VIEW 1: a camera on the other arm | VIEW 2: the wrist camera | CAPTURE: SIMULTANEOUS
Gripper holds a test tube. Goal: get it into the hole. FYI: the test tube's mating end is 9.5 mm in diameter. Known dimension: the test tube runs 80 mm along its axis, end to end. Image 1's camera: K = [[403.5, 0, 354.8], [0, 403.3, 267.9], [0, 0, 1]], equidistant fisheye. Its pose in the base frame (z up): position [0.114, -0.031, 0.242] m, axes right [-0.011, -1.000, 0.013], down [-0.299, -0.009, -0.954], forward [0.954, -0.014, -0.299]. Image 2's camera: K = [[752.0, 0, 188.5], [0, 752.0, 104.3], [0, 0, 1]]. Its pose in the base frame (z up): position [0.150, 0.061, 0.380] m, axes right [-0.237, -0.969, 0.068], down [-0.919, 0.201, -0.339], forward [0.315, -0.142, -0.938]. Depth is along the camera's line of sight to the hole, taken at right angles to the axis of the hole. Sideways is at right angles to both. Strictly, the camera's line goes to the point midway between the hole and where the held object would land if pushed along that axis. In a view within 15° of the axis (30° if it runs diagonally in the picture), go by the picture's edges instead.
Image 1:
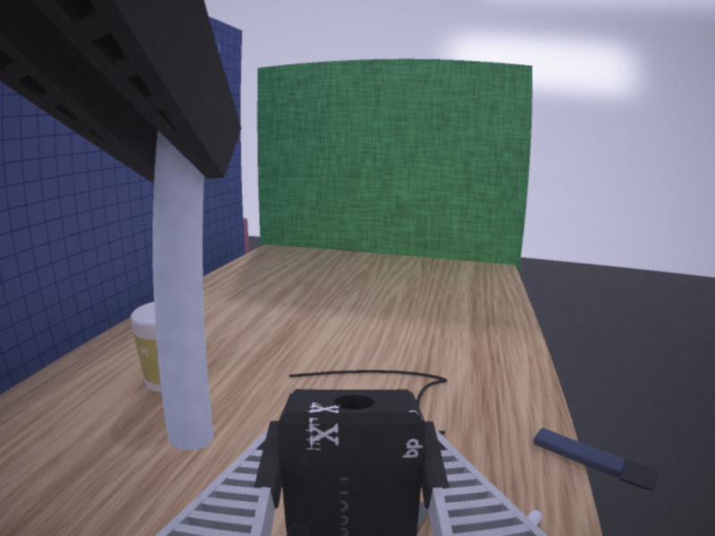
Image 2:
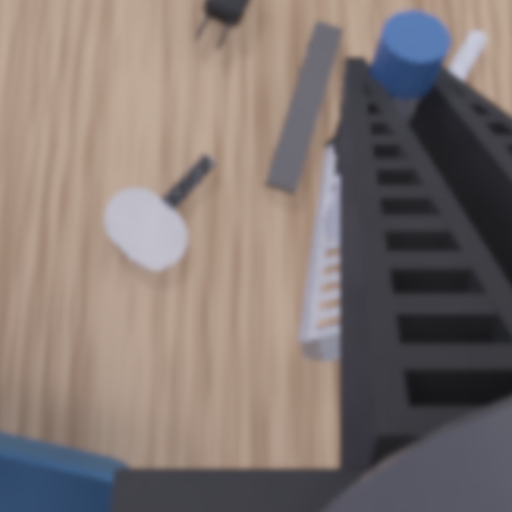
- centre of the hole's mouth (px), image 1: (353, 401)
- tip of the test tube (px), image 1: (191, 440)
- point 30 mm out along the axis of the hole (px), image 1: (354, 284)
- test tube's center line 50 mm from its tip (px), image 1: (178, 188)
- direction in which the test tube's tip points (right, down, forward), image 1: [0.00, 1.00, 0.05]
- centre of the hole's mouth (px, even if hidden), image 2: (416, 121)
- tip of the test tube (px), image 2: (340, 228)
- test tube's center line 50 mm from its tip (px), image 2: (380, 126)
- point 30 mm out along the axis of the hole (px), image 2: (446, 57)
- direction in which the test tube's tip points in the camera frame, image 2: [0.00, 0.56, 0.83]
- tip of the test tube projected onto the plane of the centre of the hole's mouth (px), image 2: (340, 228)
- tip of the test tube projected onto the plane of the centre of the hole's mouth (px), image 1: (191, 441)

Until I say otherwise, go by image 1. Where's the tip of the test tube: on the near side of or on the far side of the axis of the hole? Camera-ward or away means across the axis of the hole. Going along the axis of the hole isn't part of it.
near side

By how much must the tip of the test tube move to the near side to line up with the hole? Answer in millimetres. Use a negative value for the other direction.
-19.6

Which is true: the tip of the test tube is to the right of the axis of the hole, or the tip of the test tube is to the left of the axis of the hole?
left

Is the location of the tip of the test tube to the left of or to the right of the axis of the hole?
left
